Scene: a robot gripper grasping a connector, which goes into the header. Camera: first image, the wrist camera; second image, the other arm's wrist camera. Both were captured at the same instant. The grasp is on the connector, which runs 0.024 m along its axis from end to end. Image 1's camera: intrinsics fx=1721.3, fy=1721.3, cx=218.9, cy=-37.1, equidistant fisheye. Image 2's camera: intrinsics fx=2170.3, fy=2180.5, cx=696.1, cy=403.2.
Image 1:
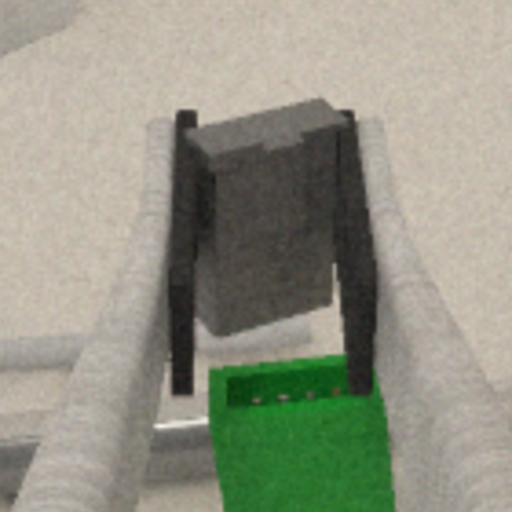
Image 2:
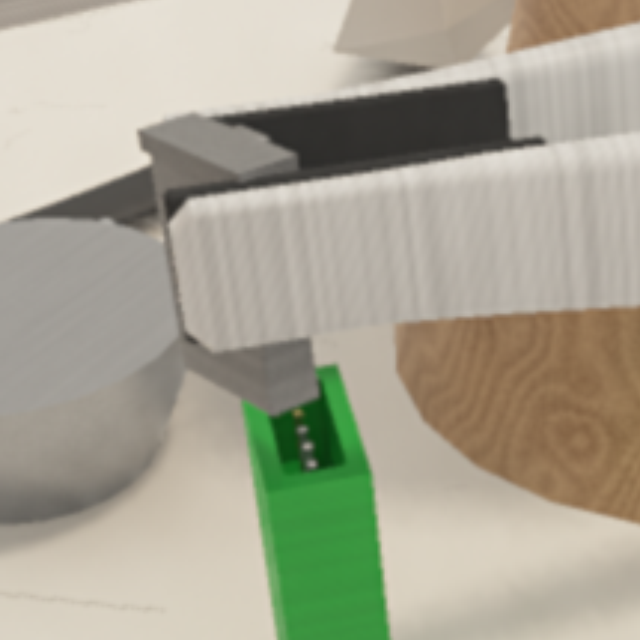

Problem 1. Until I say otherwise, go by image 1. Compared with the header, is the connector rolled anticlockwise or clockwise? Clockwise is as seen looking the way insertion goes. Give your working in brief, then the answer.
Across its leading end, its midline runs from (204, 328) to (322, 294)
Matched to the header, that would run from (197, 311) to (331, 310)
So it's rolled about 27° anticlockwise
Answer: anticlockwise
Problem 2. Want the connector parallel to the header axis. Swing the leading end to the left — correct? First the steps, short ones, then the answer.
Leading end at (264, 311)
20 mm back along its center line: (267, 157)
If it were straight, that would be at (242, 158)
The difference has a component of 24.1 px to the right
At about 9.42 px/mm, that's 24.1 / 9.42 = 2.6 mm
Its top leans asin(2.6 / 20) = 7° that way, so its leading end points to the left
Answer: no
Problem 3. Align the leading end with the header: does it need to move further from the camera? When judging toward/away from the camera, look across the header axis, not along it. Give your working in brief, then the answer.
Image 1: leading end at (264, 311), header at (295, 385)
Image 2: leading end at (250, 382), header at (303, 425)
Let g be the gap along the axis, d the offset away from image 1's camera, and s the offset to the right in image 1
s ≈ -2.2 mm
In image 1 it looks 8.7 mm out along the axis: 0.8 g + 0.6 d = 8.7
In image 2 it looks -4.3 mm across the axis (right is positive): -0.99 d - 0.13 s = -4.3
Solving: g = 7.4 mm, d = 4.6 mm
Answer: no
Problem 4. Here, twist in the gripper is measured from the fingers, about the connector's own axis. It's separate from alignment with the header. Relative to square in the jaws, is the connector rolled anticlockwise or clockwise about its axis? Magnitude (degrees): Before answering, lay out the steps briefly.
Across its leading end, its midline runs from (204, 328) to (322, 294)
Square in the fingers, that would run from (197, 311) to (331, 310)
So it's rolled about 27° anticlockwise
Answer: anticlockwise, 27 deg
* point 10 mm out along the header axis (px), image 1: (285, 313)
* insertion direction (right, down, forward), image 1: [0.13, 0.91, 0.39]
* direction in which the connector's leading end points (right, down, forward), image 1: [0.00, 0.92, 0.40]
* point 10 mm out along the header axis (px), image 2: (291, 338)
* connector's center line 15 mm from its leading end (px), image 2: (228, 234)
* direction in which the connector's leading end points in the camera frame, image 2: [0.04, 0.89, 0.46]
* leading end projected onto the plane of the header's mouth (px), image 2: (260, 447)
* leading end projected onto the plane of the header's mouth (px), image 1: (272, 364)
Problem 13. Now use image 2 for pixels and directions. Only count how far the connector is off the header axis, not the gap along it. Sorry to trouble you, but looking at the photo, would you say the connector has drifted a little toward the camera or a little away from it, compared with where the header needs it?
toward
